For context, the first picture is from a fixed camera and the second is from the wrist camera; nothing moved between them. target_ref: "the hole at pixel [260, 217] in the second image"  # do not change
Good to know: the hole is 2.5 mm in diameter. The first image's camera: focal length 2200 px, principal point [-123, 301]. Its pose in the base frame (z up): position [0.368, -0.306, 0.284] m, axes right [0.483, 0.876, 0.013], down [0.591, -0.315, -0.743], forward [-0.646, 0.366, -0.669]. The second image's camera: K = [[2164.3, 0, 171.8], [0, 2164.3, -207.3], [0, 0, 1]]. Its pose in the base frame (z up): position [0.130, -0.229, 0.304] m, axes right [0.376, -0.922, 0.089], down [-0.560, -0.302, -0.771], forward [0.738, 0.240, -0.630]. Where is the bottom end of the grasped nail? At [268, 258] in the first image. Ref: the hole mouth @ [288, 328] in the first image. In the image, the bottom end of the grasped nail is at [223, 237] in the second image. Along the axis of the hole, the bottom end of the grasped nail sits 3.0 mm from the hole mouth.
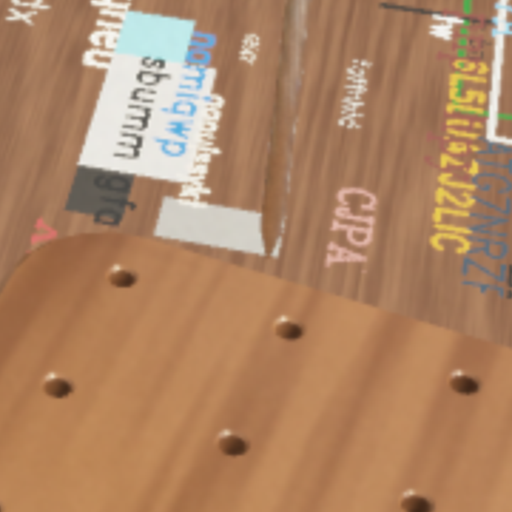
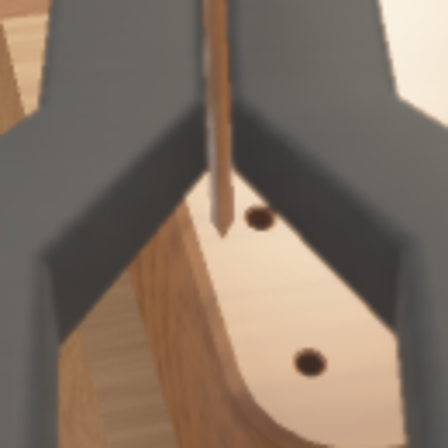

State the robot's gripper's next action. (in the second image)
Swing the grasped nail's tail end 6° right and 7° away from the camera, pivoting on its tip. Shift the grasped nail 3.0 mm right and 5.6 mm away from the camera. Then push it straight in.
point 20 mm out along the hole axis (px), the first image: [321, 155]
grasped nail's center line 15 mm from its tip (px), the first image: [285, 113]
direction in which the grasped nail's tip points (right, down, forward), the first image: [-0.01, 0.84, 0.54]
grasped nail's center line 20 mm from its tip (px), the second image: [218, 104]
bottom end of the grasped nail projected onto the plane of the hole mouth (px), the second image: [219, 259]
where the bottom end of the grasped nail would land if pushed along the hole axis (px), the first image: [263, 283]
